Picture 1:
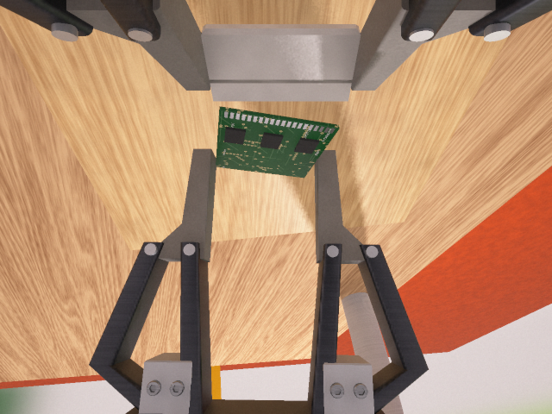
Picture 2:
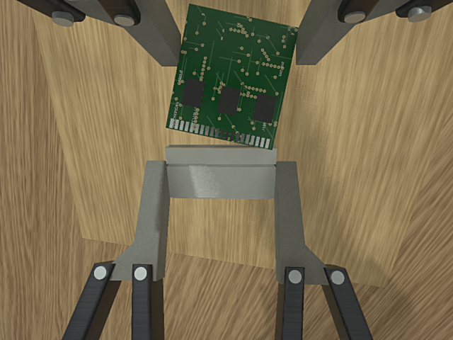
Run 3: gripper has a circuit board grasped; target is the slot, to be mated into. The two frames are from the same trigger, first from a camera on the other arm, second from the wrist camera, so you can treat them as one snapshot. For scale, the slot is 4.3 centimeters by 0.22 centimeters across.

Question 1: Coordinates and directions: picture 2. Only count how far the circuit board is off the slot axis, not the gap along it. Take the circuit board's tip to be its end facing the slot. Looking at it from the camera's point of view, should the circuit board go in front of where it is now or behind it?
behind
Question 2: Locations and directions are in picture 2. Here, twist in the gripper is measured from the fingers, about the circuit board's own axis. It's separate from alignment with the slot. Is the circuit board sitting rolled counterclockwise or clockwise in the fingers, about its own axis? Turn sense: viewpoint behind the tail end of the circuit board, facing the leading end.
counterclockwise
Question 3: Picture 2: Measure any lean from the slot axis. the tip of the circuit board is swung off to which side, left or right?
left
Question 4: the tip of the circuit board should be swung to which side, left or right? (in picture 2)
right
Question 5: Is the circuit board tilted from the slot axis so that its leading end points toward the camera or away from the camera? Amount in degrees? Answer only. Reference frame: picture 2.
toward, 17.4°
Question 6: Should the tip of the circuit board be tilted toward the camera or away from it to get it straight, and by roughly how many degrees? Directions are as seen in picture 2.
Away from the camera, 17.4°
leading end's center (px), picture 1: (281, 117)
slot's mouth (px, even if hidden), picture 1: (280, 96)
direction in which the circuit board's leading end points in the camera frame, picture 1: [0.20, -0.30, -0.93]
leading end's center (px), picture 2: (219, 139)
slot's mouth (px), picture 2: (220, 146)
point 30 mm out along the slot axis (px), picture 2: (219, 70)
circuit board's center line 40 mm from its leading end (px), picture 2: (240, 35)
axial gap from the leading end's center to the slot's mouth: 4.7 mm
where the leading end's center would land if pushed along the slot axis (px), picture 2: (219, 150)
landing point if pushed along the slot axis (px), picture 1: (281, 106)
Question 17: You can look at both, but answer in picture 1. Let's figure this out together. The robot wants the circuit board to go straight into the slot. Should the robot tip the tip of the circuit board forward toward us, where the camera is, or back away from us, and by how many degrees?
Back away from us, 18.3 degrees.
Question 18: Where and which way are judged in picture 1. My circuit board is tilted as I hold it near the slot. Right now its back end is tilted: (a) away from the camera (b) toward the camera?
a
